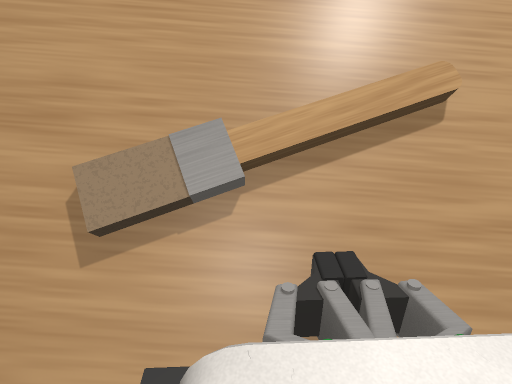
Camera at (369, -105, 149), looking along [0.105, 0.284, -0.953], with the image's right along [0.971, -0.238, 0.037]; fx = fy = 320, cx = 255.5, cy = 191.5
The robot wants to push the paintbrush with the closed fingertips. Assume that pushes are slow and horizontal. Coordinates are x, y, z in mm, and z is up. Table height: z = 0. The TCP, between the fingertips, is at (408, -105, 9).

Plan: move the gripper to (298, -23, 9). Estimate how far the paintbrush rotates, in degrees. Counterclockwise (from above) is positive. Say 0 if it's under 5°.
-19
